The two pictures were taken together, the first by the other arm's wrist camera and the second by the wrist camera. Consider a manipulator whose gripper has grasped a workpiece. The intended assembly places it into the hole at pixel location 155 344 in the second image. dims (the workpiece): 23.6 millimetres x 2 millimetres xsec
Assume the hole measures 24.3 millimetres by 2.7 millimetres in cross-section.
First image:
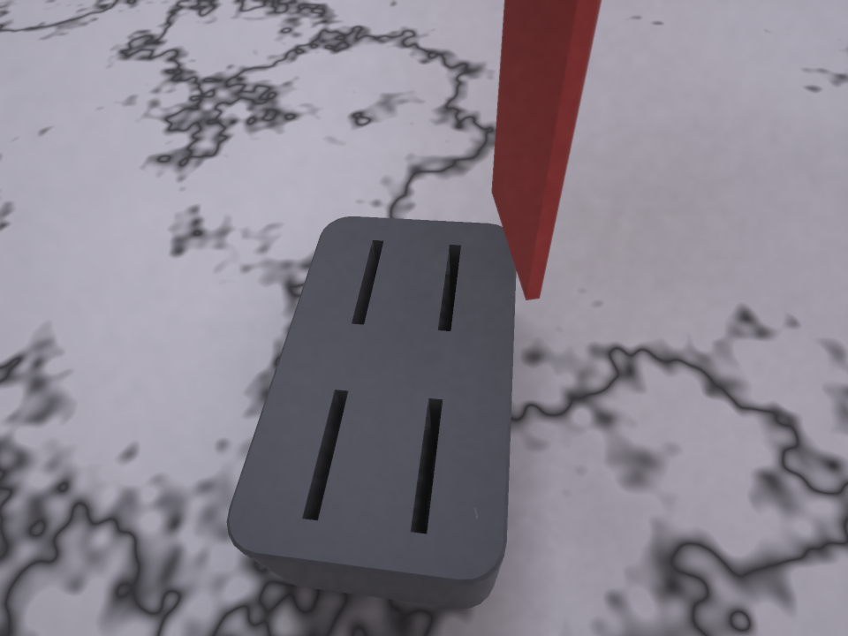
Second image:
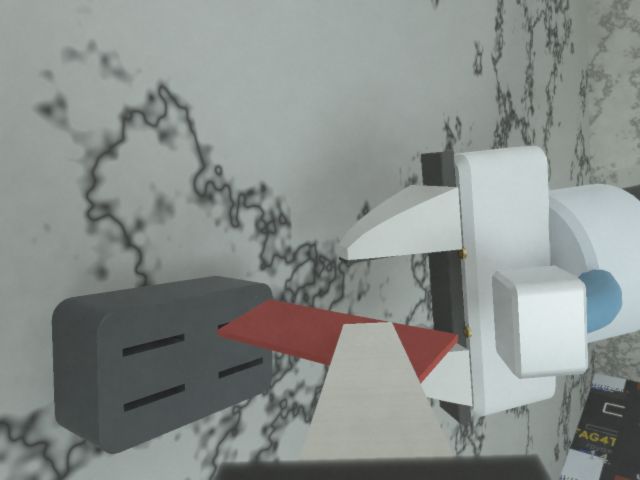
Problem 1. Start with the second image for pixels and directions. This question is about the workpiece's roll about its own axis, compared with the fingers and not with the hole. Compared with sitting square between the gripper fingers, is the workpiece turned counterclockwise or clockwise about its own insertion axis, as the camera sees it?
Counterclockwise
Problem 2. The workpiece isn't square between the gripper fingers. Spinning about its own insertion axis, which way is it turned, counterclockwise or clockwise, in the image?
counterclockwise
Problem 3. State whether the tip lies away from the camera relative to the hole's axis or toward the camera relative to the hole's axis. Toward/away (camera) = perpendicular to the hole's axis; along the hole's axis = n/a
away
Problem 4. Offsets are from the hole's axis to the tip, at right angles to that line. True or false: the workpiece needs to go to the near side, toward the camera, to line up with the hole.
True
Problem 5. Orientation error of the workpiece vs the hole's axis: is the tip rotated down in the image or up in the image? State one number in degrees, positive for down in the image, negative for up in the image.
0
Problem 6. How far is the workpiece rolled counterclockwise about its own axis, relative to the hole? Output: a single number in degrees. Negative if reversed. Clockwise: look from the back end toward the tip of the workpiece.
+15
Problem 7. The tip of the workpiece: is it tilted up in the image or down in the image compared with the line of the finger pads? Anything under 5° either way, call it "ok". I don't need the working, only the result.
ok
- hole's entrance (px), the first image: [450, 285]
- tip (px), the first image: [513, 241]
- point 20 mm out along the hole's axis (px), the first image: [448, 218]
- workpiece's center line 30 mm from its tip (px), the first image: [536, 52]
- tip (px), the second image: [244, 316]
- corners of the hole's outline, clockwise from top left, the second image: [122, 348], [184, 333], [184, 340], [122, 357]
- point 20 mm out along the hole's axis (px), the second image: [193, 356]
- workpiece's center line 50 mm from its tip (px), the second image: [376, 346]
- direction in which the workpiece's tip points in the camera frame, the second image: [-0.79, -0.07, 0.61]
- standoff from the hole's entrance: 29 mm
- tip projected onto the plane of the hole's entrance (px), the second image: [187, 304]
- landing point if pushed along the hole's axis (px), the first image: [501, 341]
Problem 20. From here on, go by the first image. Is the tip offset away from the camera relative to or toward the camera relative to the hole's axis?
toward
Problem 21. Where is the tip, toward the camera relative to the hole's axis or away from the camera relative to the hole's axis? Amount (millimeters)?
toward, 14 mm
